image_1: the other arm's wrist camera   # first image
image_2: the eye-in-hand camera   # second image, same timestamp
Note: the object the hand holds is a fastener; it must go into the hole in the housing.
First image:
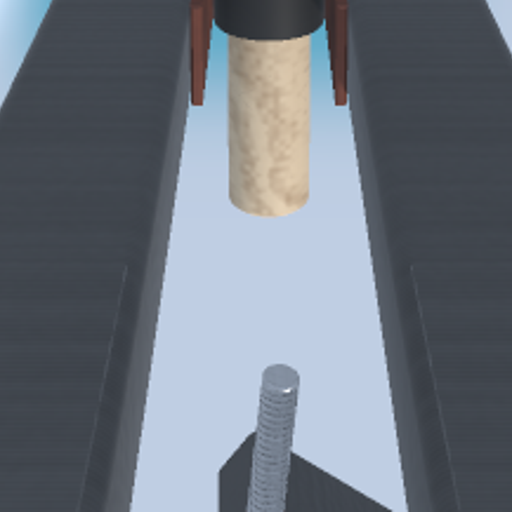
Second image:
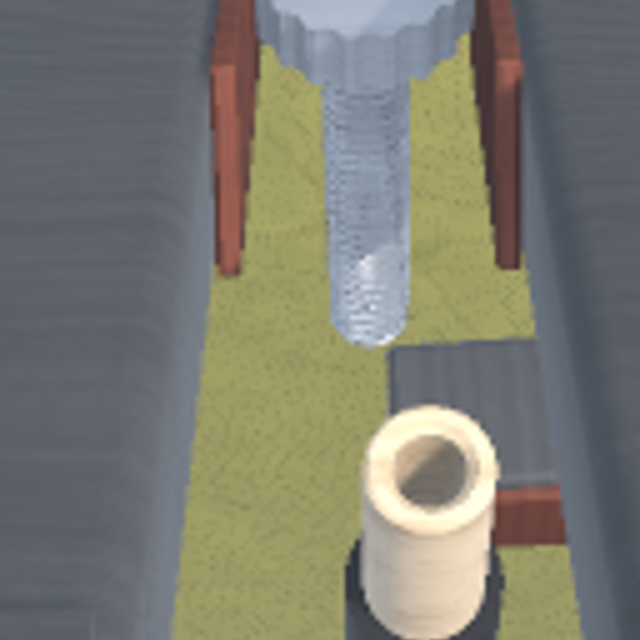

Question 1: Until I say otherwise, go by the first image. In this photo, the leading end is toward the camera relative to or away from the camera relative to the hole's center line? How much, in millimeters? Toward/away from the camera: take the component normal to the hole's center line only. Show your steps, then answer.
The first image: leading end at (281, 375), hole at (268, 197)
The second image: leading end at (369, 314), hole at (430, 466)
Let g be the gap along the axis, d the offset away from the first image's camera, and s the offset to the right in the first image
s ≈ 1.6 mm
In the first image it looks 22.2 mm out along the axis: 0.86 g - 0.51 d = 22.2
In the second image it looks -4.2 mm across the axis (right is positive): -0.99 d + 0.13 s = -4.2
Solving: g = 28.5 mm, d = 4.5 mm
=> 4.5 mm away
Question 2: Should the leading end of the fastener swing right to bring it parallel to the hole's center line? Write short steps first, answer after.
Leading end at (281, 375)
20 mm back along its center line: (266, 503)
If it were straight, that would be at (281, 505)
The difference has a component of 15.0 px left
At about 7.51 px/mm, that's 15.0 / 7.51 = 2.0 mm
Its rear end leans asin(2.0 / 20) = 6° that way, so its leading end points right
=> no
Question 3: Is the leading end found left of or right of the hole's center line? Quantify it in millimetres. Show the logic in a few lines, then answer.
Leading end at (281, 375), hole at (268, 197)
Gap along the axis ≈ 28.3 mm
Pushed straight in, it lands at (281, 178)
Its miss has a component of 13.0 px right
Scale that way ≈ 8.22 px/mm
Offset = 13.0 / 8.22 = 1.6 mm
=> 1.6 mm right
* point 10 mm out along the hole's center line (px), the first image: (268, 270)
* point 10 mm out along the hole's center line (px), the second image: (433, 408)
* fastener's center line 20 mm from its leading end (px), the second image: (366, 125)
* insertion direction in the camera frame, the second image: [-0.01, 0.62, 0.79]
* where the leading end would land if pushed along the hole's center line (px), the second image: (369, 491)
